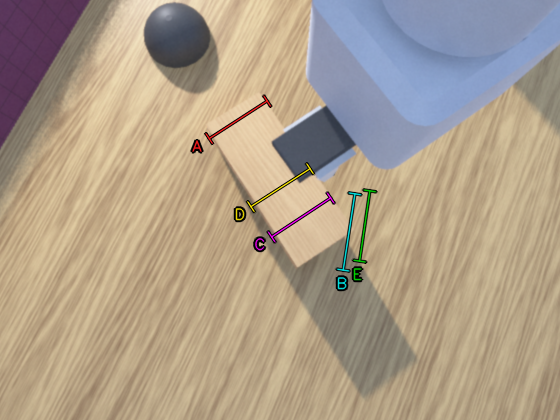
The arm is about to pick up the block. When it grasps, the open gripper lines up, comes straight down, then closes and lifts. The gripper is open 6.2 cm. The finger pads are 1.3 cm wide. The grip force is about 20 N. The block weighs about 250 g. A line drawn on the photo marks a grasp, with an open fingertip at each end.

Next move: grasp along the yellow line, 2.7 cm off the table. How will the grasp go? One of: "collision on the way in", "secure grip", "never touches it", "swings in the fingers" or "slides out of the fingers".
secure grip
